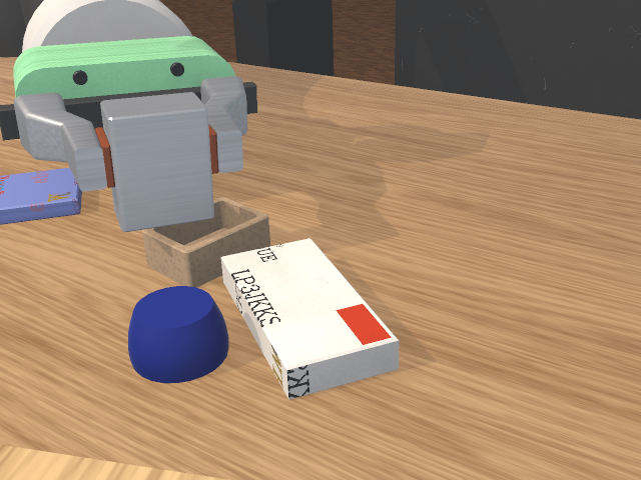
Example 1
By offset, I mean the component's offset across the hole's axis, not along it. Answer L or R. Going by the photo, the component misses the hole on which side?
L
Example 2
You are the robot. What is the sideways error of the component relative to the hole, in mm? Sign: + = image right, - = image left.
-13.2 mm
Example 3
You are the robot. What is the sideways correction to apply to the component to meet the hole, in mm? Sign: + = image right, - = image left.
+13.2 mm
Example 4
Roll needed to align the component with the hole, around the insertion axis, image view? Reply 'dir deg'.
ccw 25
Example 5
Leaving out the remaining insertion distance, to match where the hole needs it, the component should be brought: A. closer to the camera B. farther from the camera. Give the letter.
B
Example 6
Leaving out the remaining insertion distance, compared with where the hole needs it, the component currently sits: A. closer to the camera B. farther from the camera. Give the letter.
A
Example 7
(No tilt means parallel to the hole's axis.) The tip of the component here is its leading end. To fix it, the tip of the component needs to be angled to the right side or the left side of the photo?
It needs to be angled to the right side.
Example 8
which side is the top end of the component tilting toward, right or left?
right
